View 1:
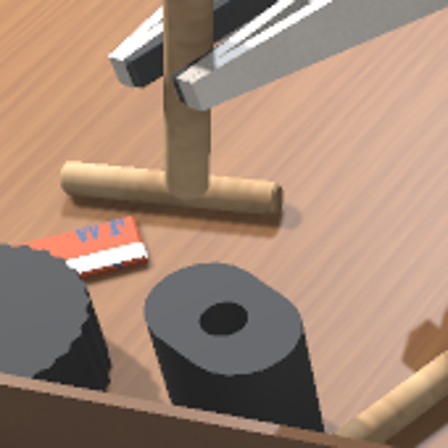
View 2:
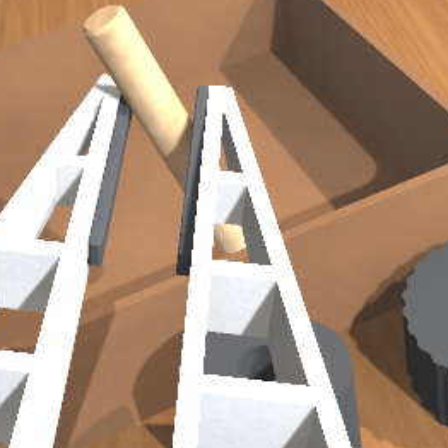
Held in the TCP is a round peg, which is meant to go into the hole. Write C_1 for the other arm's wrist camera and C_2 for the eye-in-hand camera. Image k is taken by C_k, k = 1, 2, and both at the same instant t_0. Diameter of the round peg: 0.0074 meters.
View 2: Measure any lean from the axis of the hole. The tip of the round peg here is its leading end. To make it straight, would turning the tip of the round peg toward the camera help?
No

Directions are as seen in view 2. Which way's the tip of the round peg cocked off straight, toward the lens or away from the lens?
Toward

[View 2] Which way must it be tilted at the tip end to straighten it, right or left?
left

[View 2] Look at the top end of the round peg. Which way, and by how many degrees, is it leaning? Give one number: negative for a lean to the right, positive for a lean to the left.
+17°

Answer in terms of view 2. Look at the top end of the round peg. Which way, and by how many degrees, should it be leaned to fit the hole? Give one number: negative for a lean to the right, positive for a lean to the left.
-17°
